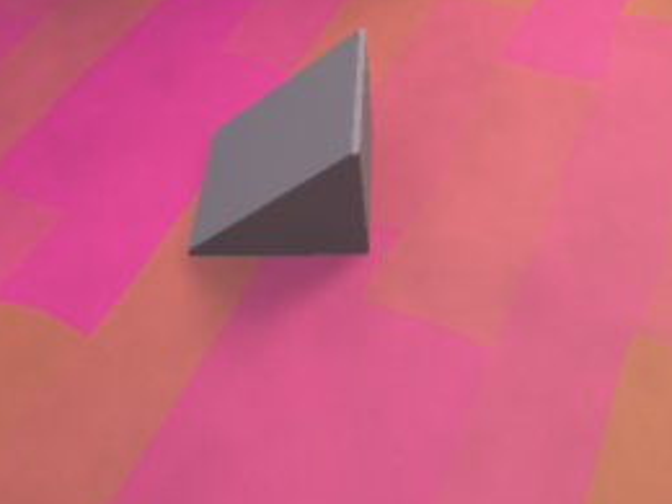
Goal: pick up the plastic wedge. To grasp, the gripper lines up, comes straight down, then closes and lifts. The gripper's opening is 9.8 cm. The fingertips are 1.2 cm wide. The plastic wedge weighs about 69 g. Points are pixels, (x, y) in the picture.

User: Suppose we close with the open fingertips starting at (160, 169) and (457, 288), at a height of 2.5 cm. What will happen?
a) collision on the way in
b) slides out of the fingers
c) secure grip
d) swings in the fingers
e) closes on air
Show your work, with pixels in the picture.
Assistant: Way in: clear.
The fingers overlap it by 1.0 cm from their tips.
They meet a corner or a slope.
That's too steep for friction to hold.
Answer: b
